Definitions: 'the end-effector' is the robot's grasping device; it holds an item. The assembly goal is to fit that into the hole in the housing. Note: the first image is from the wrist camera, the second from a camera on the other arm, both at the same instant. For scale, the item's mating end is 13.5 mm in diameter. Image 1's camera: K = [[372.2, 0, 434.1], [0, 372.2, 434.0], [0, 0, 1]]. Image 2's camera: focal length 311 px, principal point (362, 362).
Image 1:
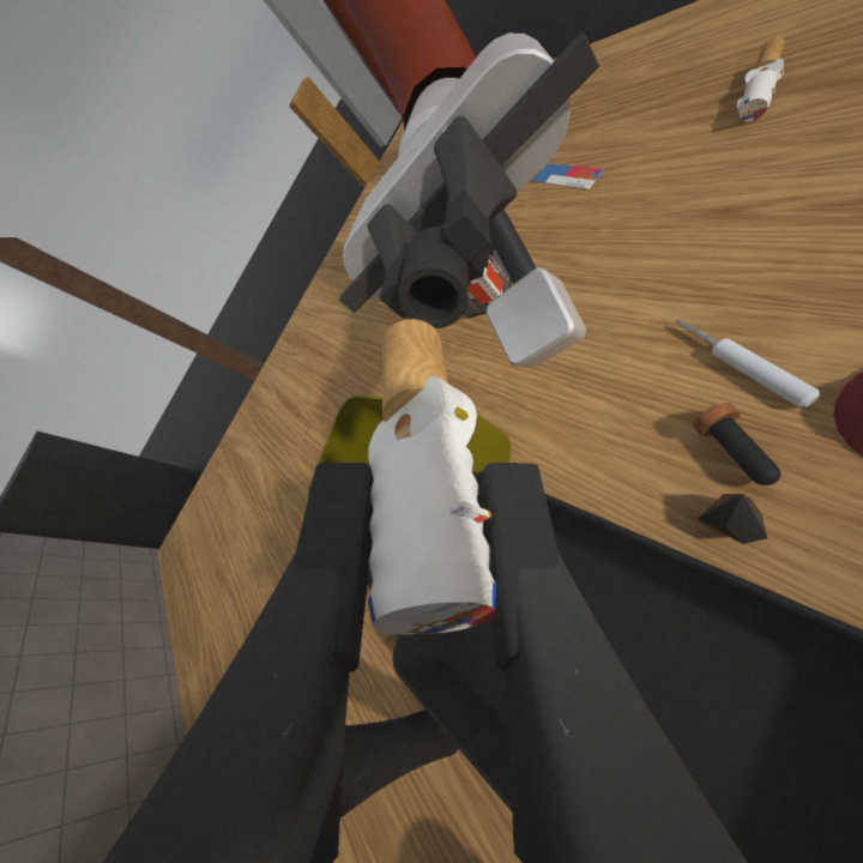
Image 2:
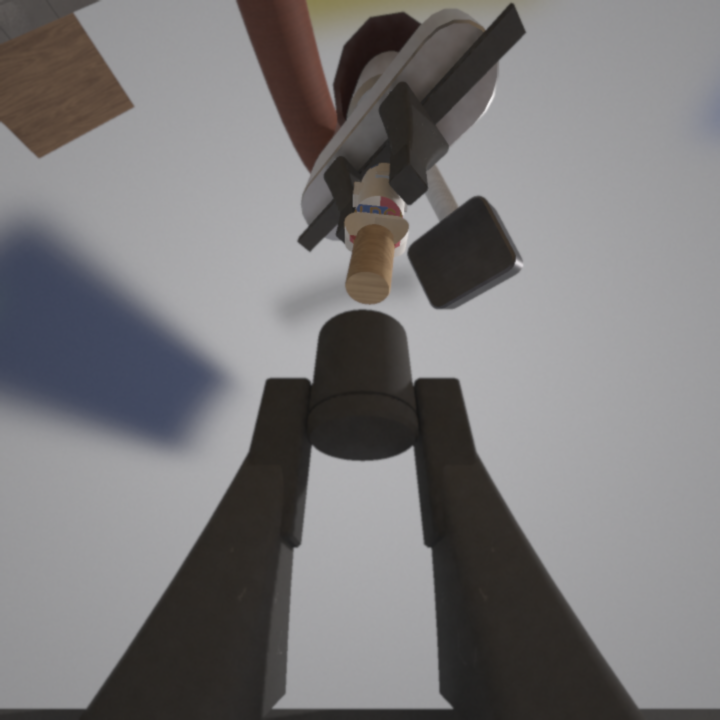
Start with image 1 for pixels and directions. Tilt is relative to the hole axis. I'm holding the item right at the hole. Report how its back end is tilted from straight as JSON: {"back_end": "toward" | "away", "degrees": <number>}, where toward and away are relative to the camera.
{"back_end": "toward", "degrees": 2.1}
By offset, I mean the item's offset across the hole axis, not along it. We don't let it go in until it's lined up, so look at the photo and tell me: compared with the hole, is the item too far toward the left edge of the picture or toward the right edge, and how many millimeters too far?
Toward the left edge, 3.8 mm
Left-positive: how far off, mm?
3.8 mm
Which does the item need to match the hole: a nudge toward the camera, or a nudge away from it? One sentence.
It needs a nudge away from the camera.
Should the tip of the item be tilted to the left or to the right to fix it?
The tip should be tilted to the right.
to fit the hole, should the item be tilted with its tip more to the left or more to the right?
right
